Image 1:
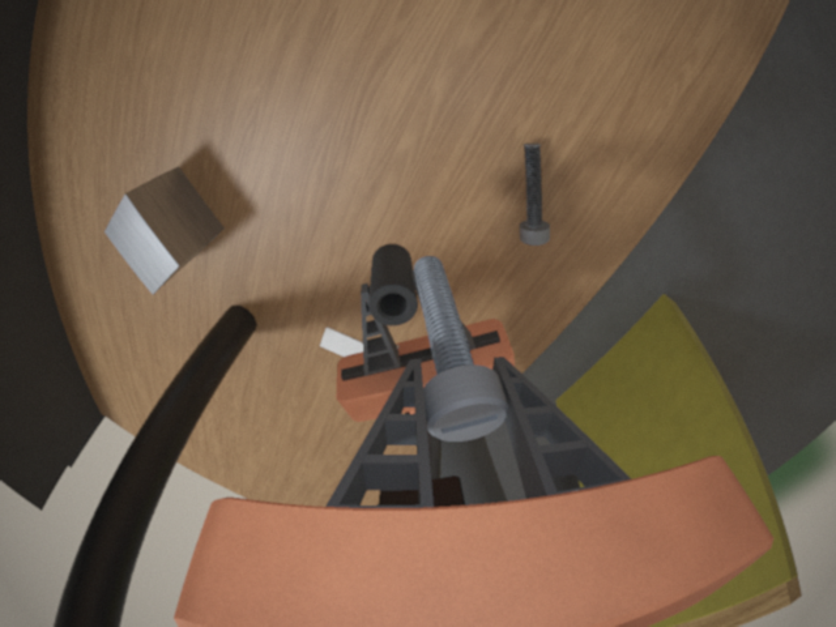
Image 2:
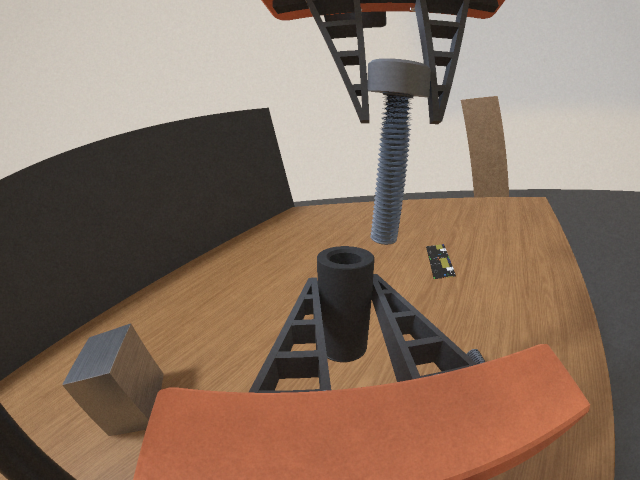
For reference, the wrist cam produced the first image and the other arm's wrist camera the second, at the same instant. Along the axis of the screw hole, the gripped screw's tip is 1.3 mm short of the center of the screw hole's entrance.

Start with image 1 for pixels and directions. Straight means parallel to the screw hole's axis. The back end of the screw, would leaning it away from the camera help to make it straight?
No
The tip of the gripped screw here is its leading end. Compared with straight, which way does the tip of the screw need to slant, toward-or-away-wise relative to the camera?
Away from the camera
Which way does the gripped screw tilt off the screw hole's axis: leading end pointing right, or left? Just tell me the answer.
Left
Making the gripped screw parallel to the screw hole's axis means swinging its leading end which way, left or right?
Right
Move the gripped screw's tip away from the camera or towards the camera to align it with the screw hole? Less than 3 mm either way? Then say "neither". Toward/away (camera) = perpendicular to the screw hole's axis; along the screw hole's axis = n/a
Away
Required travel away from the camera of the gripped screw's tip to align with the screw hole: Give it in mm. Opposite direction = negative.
23
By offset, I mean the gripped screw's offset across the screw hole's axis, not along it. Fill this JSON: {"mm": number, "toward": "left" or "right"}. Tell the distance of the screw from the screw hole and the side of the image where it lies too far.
{"mm": 22, "toward": "right"}
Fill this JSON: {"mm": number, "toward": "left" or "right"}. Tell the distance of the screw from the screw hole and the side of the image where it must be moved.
{"mm": 22, "toward": "left"}
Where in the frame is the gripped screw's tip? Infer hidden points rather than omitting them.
(428, 267)
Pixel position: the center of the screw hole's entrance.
(393, 306)
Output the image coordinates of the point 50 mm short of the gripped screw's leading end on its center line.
(446, 334)
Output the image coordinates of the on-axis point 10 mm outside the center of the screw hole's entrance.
(393, 316)
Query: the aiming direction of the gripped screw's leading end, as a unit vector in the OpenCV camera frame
[-0.14, -0.68, 0.72]
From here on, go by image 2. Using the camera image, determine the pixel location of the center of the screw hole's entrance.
(345, 256)
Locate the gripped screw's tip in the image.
(383, 238)
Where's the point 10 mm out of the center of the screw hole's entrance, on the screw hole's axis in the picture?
(346, 236)
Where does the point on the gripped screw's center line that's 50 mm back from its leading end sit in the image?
(393, 151)
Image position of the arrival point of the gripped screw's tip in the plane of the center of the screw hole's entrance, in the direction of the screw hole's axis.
(383, 240)
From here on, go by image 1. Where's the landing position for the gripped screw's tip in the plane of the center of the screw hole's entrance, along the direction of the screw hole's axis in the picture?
(427, 265)
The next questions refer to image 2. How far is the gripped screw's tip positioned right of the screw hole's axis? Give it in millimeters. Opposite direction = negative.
20
